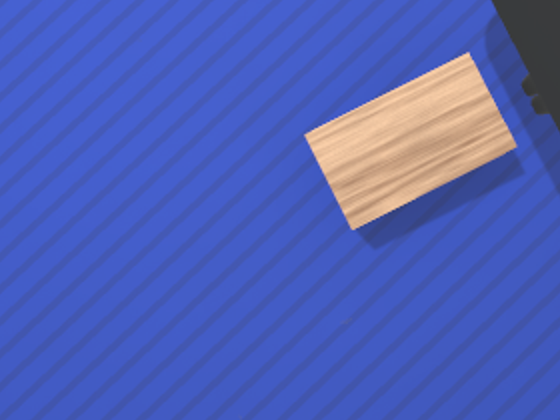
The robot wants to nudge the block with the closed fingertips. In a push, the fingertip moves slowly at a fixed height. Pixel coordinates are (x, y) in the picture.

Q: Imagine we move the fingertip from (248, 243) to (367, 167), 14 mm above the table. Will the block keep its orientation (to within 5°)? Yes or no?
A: Yes
